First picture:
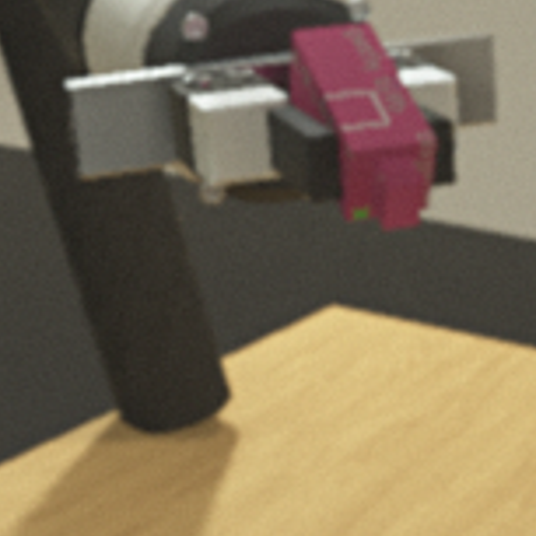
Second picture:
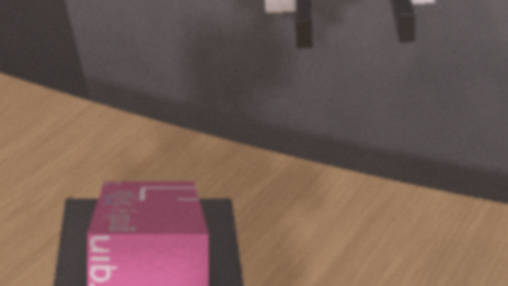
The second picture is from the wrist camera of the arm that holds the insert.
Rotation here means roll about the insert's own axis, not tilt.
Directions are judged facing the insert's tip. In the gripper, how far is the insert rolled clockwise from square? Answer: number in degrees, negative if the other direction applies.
0.0

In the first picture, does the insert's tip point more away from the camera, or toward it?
toward
